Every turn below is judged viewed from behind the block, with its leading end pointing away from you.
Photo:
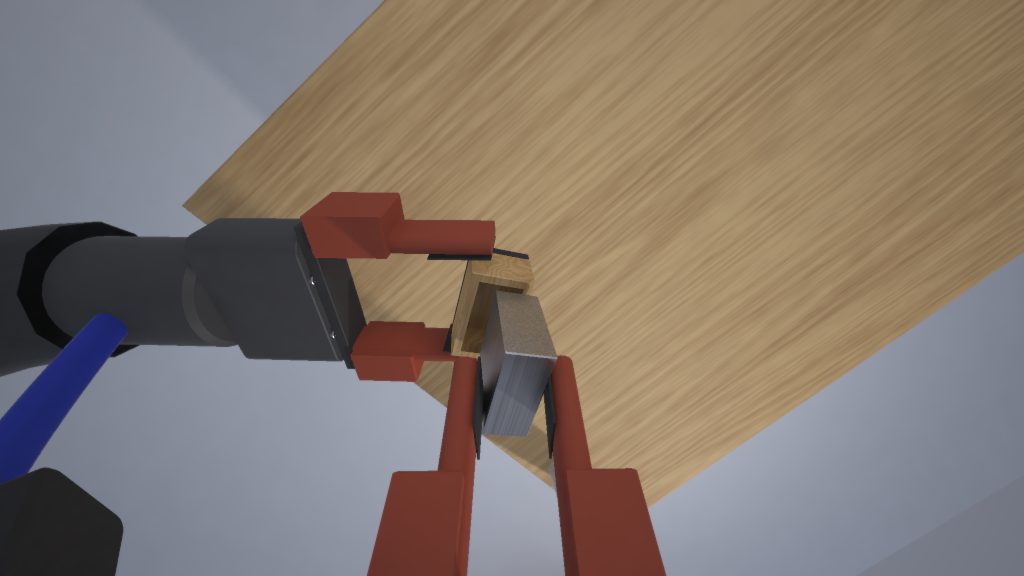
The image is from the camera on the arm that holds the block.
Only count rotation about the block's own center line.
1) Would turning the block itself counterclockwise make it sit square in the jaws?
Yes

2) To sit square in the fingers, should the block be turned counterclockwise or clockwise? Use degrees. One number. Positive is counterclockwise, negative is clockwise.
+14
